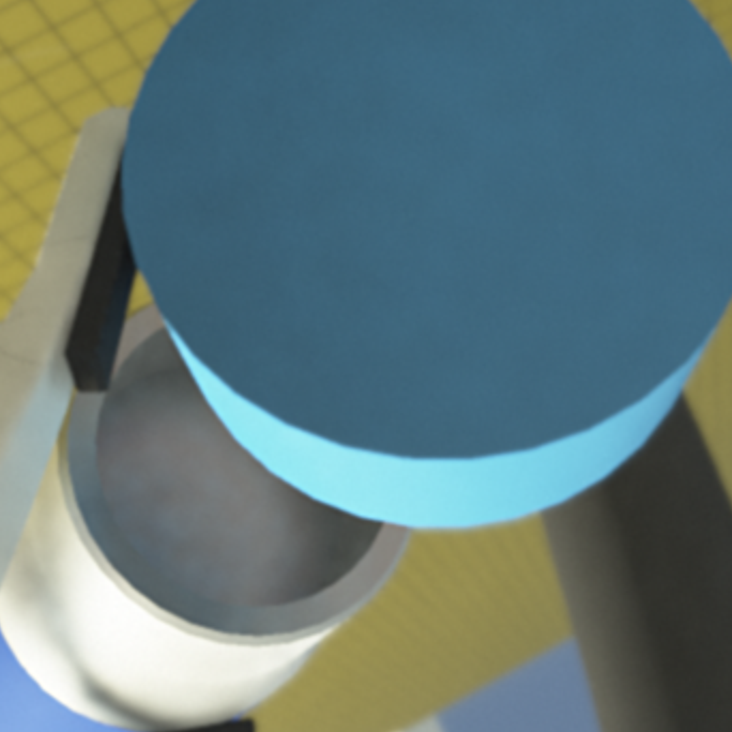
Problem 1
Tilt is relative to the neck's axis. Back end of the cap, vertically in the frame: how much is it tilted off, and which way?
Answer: 8°, down

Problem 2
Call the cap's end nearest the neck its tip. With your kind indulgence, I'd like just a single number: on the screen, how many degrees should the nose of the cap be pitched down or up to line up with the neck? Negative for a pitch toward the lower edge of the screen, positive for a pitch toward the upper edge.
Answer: -8°

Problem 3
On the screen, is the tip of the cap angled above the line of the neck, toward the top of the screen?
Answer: Yes

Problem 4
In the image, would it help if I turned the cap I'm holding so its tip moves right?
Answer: No

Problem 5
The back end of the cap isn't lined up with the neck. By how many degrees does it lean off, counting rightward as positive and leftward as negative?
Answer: -25°

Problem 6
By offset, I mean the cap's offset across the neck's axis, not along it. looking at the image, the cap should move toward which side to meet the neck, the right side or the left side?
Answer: the left side

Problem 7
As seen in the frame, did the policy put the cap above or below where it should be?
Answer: Above
